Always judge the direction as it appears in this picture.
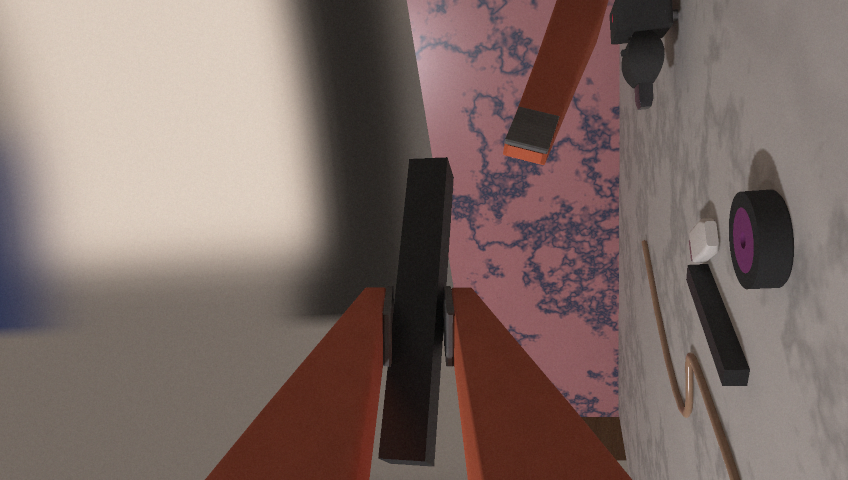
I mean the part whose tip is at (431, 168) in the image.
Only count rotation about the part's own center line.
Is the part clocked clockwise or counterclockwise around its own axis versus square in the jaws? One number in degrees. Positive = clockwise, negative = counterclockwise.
-12.2
